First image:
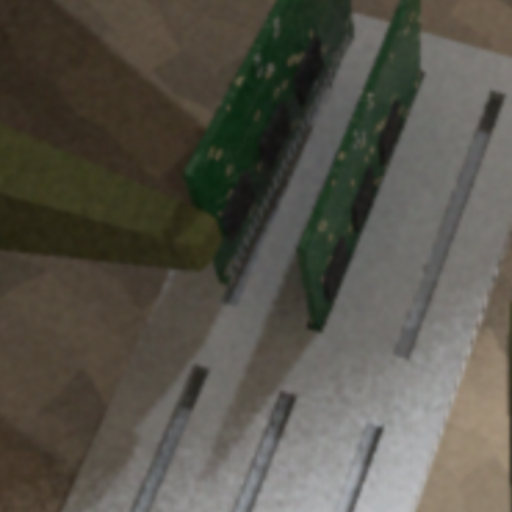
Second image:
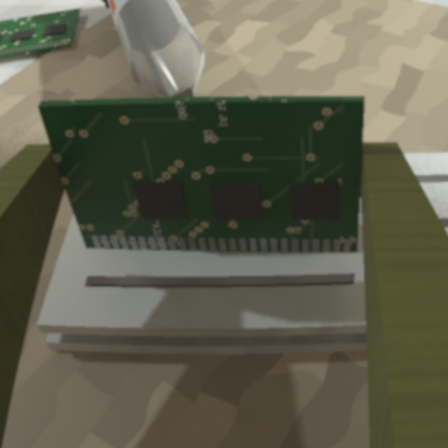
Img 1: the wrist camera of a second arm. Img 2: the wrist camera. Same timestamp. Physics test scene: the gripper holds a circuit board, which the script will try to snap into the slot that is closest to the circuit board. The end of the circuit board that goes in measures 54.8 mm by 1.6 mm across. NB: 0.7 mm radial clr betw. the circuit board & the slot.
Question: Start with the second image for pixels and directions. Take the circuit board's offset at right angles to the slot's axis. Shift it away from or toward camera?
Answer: Toward

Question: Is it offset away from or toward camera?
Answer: Away

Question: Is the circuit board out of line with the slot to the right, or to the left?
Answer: right

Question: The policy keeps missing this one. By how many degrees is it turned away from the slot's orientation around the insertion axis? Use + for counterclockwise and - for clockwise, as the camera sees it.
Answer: -3°

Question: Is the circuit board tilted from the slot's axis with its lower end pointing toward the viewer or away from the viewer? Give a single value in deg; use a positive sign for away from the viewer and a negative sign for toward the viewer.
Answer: 1
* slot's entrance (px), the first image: x=285, y=170
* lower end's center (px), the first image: x=290, y=154
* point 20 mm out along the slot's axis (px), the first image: x=274, y=110
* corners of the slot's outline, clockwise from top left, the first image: x=331, y=44, x=346, y=48, x=236, y=307, x=219, y=302
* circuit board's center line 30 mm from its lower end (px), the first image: x=269, y=51
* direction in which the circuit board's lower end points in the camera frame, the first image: [-0.01, 0.41, 0.91]
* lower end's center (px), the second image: x=217, y=249
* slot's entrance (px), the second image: x=217, y=281
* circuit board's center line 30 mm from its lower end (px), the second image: x=196, y=125
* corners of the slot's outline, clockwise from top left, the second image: x=87, y=275, x=354, y=273, x=356, y=284, x=84, y=286
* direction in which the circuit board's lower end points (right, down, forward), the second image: [0.00, 0.77, 0.64]
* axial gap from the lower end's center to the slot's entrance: 7.7 mm
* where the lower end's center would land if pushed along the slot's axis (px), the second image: x=221, y=275
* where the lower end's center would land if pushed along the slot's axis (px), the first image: x=293, y=176

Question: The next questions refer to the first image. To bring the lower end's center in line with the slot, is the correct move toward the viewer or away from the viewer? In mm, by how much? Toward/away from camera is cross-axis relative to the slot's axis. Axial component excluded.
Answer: away, 1.5 mm

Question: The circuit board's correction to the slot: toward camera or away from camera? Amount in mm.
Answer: Away from camera, 1.5 mm.
